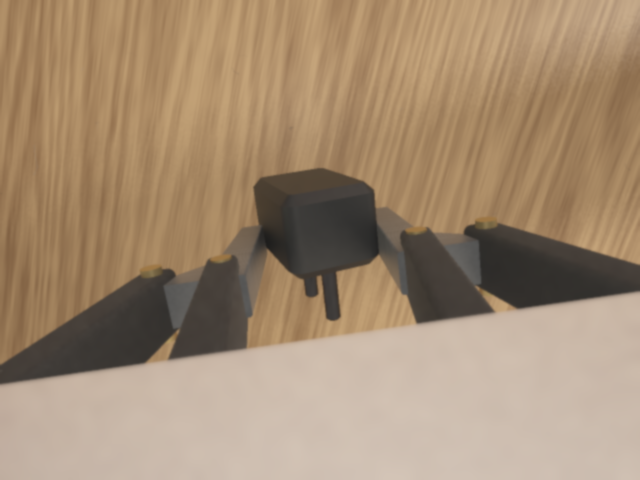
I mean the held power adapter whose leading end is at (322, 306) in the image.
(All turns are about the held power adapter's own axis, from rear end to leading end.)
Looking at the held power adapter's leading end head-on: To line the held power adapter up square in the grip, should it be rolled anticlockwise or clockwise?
Anticlockwise
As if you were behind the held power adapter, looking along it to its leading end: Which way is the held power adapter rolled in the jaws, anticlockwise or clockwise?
Anticlockwise
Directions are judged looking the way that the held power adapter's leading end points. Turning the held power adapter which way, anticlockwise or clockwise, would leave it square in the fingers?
Clockwise
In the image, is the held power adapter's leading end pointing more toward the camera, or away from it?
Away
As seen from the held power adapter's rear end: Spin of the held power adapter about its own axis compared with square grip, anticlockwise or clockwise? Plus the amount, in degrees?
17° anticlockwise
